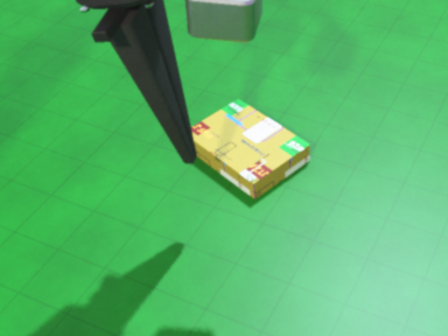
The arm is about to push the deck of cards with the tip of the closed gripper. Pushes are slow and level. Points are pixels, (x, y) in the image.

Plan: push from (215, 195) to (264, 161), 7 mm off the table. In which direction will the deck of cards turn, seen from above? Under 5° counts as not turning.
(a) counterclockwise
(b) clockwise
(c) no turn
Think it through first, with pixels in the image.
In the image, it goes mostly right.
The center of mass is at (246, 146).
The push's line passes below the center of mass.
Pushing right, below the center of mass, turns it counterclockwise.
Answer: a
